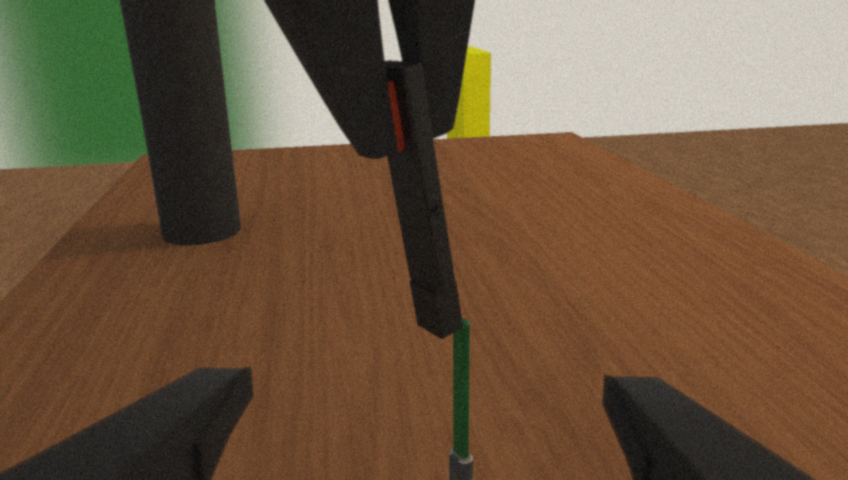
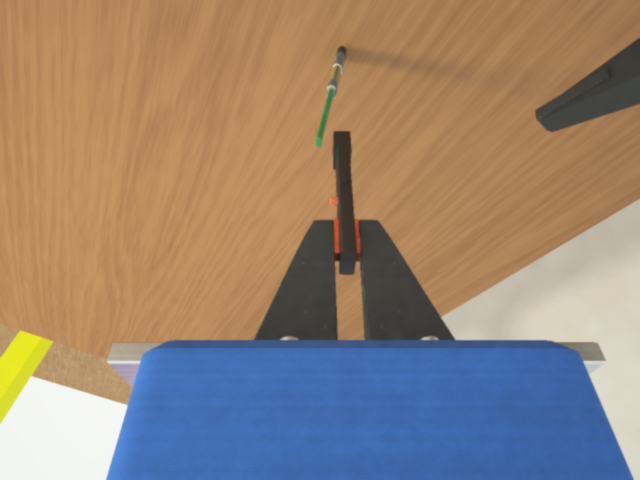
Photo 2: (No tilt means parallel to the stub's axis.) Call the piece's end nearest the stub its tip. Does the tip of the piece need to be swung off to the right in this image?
Yes.
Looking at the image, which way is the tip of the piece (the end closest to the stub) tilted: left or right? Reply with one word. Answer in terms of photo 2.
left
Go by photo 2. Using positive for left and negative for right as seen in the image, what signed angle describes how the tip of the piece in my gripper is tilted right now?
9°
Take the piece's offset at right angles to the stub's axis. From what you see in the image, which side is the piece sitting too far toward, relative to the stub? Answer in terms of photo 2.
The right
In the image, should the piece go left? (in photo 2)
Yes
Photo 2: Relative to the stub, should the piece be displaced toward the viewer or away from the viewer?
Away from the viewer
